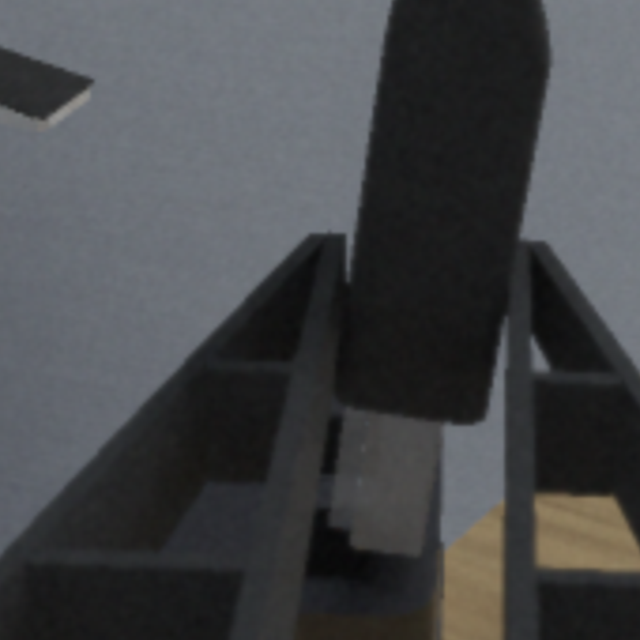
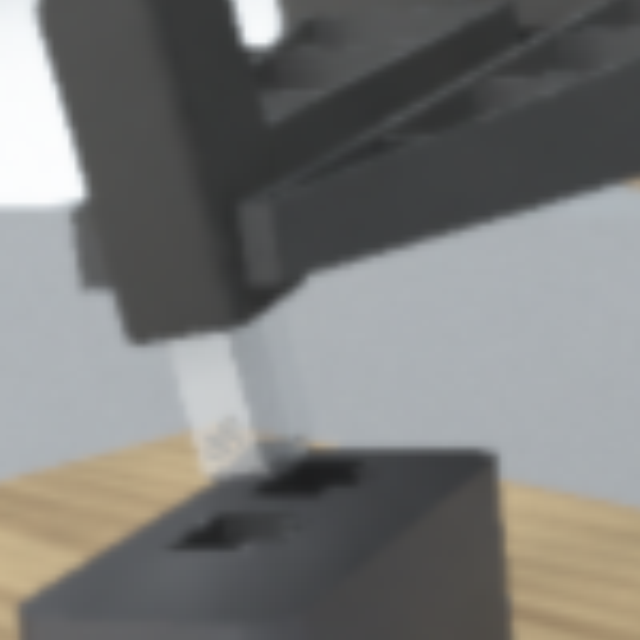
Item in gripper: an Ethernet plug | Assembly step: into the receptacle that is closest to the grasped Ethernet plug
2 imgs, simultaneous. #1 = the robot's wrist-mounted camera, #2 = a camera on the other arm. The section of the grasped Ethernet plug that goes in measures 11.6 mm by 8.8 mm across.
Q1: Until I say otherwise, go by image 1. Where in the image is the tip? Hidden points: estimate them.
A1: [387, 524]
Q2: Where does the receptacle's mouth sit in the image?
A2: [333, 542]
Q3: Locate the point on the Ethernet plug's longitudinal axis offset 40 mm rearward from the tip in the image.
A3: [454, 119]
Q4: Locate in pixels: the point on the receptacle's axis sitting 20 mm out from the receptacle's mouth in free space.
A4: [332, 355]
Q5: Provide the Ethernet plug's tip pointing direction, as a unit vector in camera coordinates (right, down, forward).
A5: [-0.15, 0.85, 0.50]
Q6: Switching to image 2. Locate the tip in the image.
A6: [258, 457]
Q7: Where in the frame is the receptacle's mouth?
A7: [308, 478]
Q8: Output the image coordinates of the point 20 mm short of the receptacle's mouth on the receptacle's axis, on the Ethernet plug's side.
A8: [287, 280]
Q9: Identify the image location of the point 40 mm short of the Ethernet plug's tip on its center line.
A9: [152, 67]
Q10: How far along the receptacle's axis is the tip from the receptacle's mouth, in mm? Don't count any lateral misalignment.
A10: 2 mm
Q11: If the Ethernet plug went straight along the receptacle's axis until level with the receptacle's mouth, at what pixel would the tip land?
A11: [261, 478]
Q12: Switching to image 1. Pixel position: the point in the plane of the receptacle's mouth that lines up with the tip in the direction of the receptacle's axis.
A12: [387, 544]
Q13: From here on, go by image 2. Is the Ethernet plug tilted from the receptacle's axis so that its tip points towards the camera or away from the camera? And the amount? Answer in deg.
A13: away, 1°
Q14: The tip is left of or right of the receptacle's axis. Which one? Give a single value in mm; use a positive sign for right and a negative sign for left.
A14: -5
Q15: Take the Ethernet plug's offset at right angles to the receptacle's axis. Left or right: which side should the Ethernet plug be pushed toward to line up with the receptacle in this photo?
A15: right
